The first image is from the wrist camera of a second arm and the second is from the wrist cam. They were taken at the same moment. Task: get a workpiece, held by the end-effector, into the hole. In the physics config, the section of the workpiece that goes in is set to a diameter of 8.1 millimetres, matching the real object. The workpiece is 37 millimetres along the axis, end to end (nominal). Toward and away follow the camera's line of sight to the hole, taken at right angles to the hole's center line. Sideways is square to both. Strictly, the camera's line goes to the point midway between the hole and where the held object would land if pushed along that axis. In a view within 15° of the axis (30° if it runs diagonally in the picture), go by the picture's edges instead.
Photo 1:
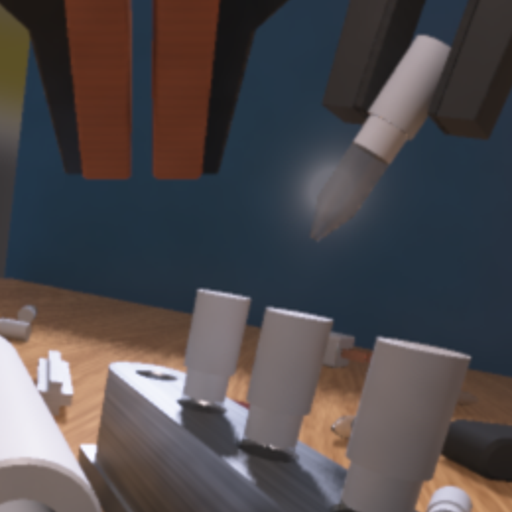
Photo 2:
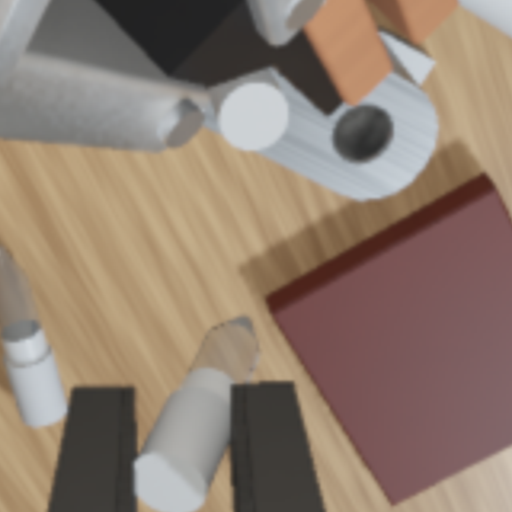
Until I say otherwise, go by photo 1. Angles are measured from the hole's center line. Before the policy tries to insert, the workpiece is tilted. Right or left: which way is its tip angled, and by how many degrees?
Left, 21 degrees
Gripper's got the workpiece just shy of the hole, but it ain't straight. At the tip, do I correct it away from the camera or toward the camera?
Toward
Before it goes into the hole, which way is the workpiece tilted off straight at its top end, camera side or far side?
Camera side
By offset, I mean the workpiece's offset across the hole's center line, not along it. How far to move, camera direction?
1 mm away from the camera.
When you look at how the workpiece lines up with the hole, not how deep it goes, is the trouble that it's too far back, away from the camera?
No
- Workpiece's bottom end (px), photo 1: [313, 238]
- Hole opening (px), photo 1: [156, 375]
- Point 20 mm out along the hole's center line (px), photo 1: [172, 285]
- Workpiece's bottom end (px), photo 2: [244, 320]
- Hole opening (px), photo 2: [362, 134]
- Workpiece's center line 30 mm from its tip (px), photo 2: [185, 447]
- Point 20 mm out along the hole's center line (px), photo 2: [392, 185]
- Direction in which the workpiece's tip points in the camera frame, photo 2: [0.32, -0.62, 0.72]
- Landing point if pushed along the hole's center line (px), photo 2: [214, 218]
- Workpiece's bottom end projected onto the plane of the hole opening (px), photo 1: [275, 400]
